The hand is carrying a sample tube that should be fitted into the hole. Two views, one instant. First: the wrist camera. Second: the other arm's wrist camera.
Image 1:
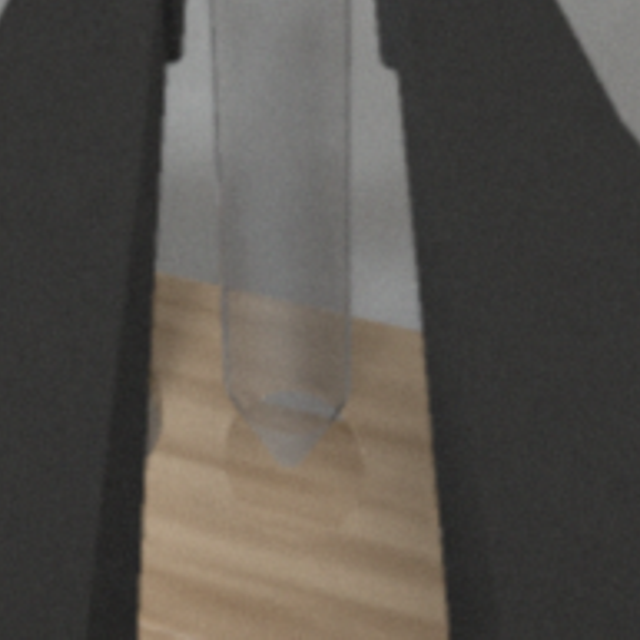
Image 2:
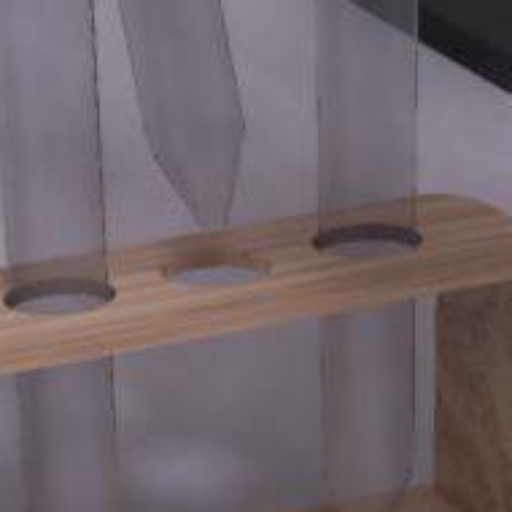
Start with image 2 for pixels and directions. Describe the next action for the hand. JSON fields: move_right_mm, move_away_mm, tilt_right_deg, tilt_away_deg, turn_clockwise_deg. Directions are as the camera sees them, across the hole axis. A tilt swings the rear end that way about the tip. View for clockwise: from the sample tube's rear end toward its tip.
{"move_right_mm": -0.1, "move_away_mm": 1.0, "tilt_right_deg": 10, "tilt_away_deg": -19, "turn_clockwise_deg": 0}
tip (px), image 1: (288, 453)
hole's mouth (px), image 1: (294, 460)
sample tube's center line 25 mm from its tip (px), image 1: (285, 278)
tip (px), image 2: (215, 226)
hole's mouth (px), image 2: (215, 268)
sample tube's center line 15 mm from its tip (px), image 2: (191, 111)
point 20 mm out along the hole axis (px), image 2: (210, 117)
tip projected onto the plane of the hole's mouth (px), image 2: (216, 270)
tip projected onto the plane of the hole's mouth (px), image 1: (290, 469)
